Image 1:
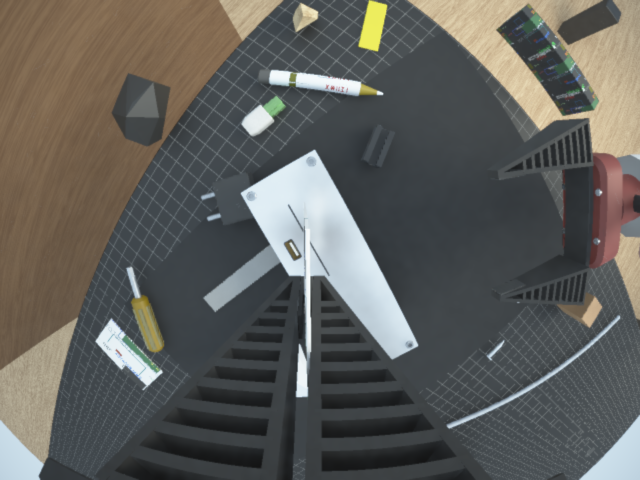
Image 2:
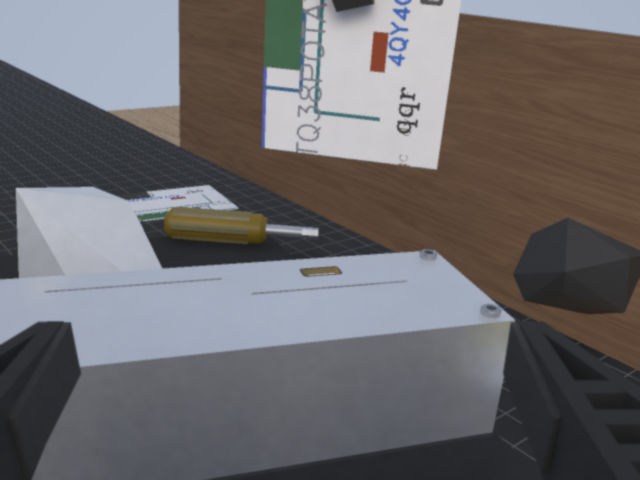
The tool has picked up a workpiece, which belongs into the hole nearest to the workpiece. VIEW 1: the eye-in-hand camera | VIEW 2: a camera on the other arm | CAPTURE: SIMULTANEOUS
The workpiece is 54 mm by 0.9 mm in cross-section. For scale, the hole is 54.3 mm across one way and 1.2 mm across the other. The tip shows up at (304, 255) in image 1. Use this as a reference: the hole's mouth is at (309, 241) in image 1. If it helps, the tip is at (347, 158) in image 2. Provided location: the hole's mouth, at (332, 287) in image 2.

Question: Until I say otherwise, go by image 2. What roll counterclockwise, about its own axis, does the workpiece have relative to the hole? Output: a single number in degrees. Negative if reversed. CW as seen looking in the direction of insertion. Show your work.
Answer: Across its tip, its midline runs from (266, 148) to (432, 168)
Matched to the hole, that would run from (265, 161) to (423, 154)
So it's rolled about 29° clockwise
Answer: -29
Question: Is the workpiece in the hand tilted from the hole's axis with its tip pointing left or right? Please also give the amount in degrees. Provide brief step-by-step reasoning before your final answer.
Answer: Tip at (347, 158)
30 mm back along its center line: (356, 58)
If it were straight, that would be at (356, 57)
The difference has a component of 0.4 px left
At about 3.49 px/mm, that's 0.4 / 3.49 = 0.1 mm
Its back end leans asin(0.1 / 30) = 0° that way
Answer: 0°
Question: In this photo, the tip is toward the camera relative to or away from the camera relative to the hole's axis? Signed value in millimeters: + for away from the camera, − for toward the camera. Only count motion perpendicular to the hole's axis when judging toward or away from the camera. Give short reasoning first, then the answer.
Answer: Tip at (347, 158), hole at (332, 287)
Gap along the axis ≈ 43.7 mm
Pushed straight in, it lands at (336, 286)
Its miss has a component of 0.8 px away from the camera
Scale that way ≈ 1.34 px/mm
Offset = 0.8 / 1.34 = 0.6 mm
Answer: +0.6
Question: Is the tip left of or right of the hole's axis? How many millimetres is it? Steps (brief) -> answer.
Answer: Tip at (347, 158), hole at (332, 287)
Gap along the axis ≈ 43.7 mm
Pushed straight in, it lands at (336, 286)
Its miss has a component of 4.0 px right
Scale that way ≈ 3.04 px/mm
Offset = 4.0 / 3.04 = 1.3 mm
Answer: right, 1.3 mm
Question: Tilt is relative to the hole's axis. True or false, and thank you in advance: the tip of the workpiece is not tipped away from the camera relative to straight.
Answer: False
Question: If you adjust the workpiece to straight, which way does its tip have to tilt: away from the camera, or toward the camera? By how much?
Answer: Toward the camera, 3 degrees
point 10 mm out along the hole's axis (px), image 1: (308, 244)
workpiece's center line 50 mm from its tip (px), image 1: (306, 291)
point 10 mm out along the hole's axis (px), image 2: (334, 259)
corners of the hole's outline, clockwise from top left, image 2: (254, 292), (404, 280), (405, 282), (255, 294)
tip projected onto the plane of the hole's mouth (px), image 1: (307, 239)
